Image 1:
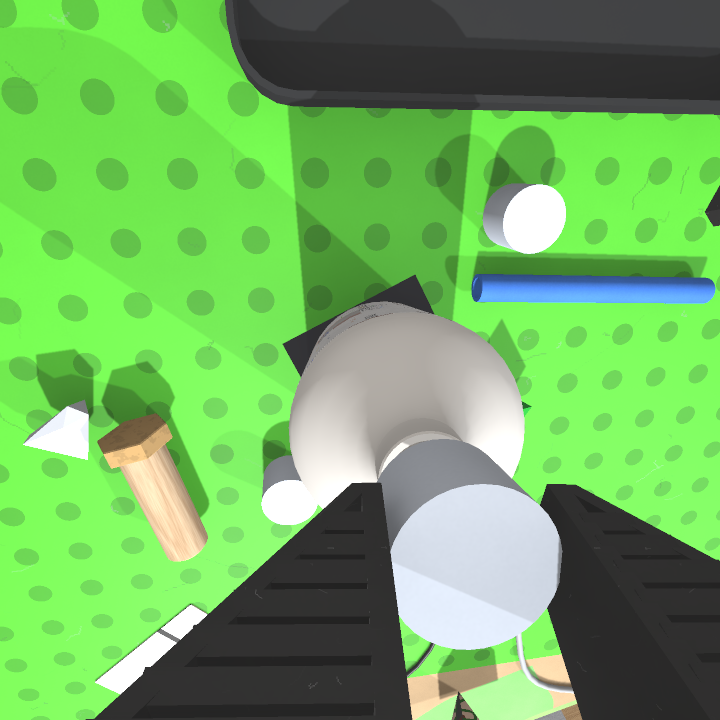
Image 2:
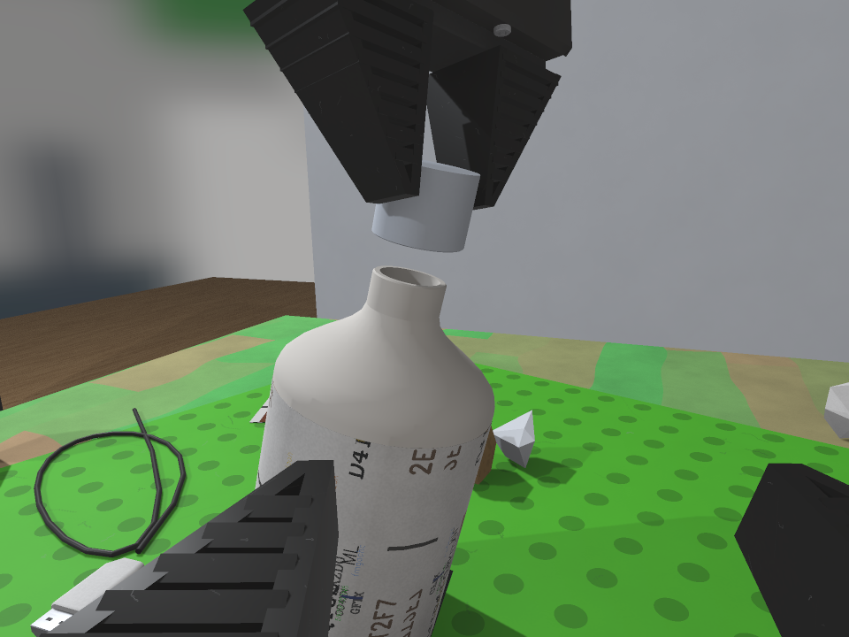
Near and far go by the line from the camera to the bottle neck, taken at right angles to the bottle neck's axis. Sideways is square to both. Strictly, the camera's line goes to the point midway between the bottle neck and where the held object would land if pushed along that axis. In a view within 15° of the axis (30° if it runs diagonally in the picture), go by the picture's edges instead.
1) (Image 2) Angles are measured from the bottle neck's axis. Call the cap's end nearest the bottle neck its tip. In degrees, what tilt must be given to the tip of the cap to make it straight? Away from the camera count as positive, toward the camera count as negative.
-3°

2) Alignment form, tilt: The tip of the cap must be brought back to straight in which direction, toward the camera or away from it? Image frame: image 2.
The tip must be brought back 3° toward the camera.

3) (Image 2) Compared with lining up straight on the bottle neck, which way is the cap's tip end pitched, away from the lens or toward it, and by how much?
Away from the lens, 3°
